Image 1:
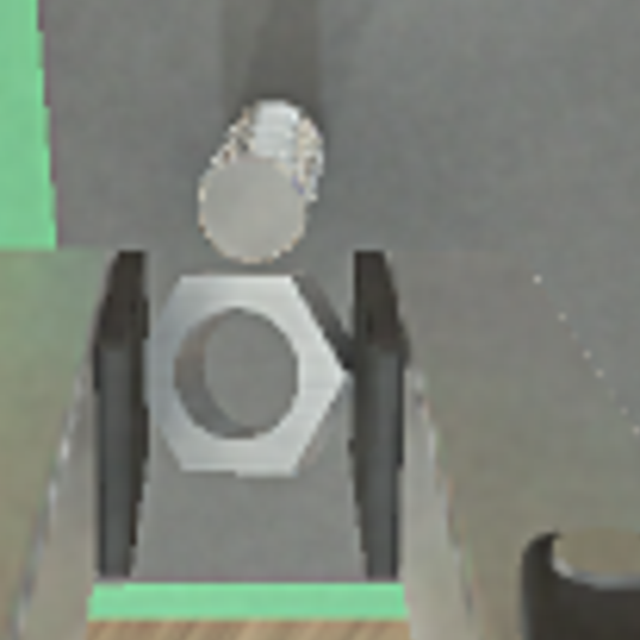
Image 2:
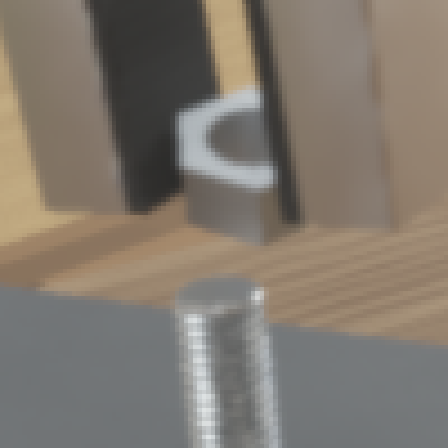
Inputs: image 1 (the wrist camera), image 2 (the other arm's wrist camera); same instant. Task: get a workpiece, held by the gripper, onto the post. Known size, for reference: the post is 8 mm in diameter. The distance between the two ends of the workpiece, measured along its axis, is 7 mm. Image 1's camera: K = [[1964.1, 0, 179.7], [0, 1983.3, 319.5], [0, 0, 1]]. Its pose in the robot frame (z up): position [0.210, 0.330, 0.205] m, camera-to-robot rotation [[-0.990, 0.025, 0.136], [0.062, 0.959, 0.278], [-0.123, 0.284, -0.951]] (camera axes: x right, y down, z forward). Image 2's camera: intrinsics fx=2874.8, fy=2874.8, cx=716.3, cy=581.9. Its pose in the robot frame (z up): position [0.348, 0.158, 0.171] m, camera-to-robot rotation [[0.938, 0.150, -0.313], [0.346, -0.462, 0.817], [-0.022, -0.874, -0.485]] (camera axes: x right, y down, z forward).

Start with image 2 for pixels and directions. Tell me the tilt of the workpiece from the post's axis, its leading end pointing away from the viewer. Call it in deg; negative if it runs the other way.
17

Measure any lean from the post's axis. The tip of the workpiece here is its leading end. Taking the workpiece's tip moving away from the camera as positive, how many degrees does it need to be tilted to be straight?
-17°

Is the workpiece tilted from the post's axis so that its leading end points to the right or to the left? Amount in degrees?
left, 2 deg

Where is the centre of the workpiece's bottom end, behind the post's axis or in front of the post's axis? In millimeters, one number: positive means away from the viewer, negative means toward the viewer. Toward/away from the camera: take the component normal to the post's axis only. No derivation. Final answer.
9
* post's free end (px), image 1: [251, 210]
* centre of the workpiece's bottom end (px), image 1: [263, 367]
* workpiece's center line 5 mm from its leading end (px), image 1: [243, 372]
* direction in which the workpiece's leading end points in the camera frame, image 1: [0.31, -0.05, 0.95]
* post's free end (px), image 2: [217, 291]
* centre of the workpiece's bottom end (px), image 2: [258, 198]
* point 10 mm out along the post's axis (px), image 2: [205, 184]
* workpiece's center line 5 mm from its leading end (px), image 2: [255, 153]
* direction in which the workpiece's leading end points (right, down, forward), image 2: [-0.06, 0.70, 0.71]
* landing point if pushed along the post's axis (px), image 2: [263, 249]
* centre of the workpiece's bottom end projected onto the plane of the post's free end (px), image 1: [269, 345]
